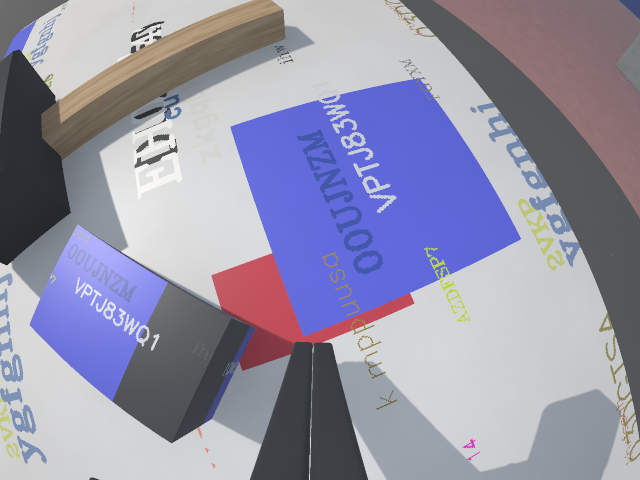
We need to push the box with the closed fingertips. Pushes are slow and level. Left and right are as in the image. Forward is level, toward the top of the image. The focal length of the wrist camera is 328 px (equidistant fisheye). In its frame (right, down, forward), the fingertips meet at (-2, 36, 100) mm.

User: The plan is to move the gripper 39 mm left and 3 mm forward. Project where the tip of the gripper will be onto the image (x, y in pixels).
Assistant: (195, 340)

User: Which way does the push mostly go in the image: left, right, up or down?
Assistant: left

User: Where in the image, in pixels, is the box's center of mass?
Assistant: (140, 330)

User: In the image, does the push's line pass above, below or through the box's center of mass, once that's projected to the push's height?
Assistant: Through it

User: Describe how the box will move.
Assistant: It slides along with almost no turn.

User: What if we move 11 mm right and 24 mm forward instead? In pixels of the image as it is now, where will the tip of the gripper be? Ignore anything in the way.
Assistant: (345, 281)
